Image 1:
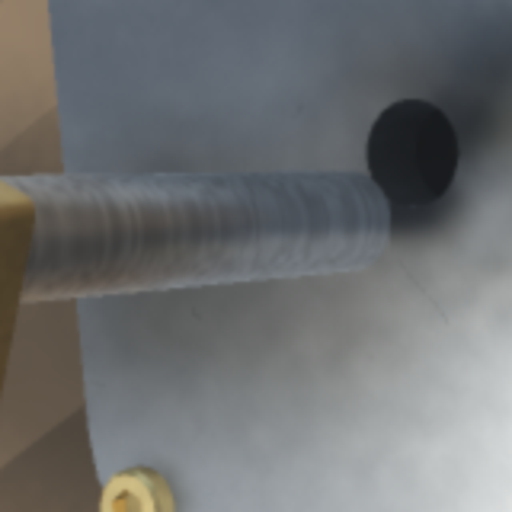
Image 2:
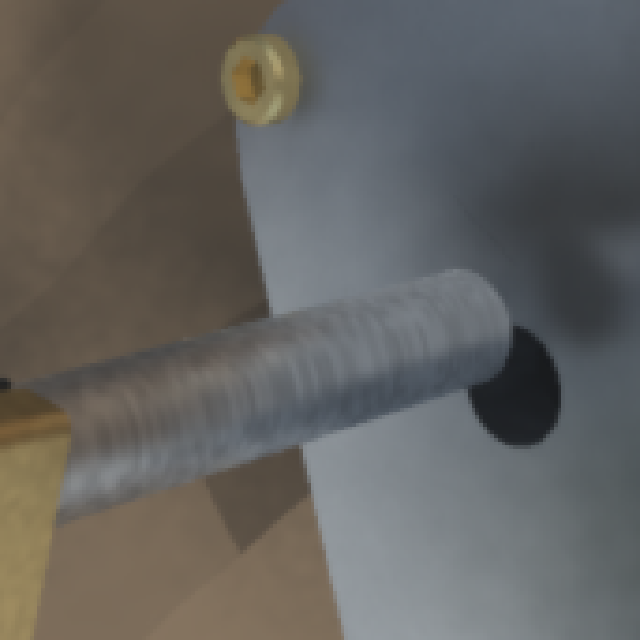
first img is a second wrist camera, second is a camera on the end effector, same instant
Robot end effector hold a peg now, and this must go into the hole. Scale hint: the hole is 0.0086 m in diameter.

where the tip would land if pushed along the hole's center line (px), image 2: (524, 311)
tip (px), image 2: (464, 327)
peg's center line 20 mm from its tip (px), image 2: (244, 392)
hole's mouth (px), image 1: (411, 152)
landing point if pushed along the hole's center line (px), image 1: (392, 217)
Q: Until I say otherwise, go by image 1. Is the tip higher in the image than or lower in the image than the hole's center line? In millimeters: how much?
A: lower, 5.0 mm
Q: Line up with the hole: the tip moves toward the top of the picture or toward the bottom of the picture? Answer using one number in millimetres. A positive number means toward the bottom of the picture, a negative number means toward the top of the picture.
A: -5.0
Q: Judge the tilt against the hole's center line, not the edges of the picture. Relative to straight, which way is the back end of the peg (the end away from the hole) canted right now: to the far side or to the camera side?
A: Far side
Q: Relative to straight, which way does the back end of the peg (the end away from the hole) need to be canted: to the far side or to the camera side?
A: Camera side
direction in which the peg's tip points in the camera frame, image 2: [0.63, -0.09, 0.77]
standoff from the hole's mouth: 6.0 mm
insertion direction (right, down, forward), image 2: [0.67, -0.09, 0.74]
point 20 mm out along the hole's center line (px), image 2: (297, 451)
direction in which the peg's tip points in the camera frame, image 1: [0.59, 0.11, 0.80]
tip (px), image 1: (350, 220)
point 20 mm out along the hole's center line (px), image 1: (262, 155)
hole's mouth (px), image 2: (512, 385)
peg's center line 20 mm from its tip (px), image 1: (173, 230)
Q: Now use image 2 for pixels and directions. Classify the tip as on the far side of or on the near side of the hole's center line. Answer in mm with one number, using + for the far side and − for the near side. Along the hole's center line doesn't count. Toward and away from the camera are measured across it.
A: -2.9
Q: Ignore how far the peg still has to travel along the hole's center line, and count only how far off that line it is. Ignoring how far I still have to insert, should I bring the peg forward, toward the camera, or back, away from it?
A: I should bring it back.
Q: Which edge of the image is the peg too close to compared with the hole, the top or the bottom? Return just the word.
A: top
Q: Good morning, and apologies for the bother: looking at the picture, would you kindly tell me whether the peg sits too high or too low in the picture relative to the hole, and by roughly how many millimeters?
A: Too high, by 4.5 mm
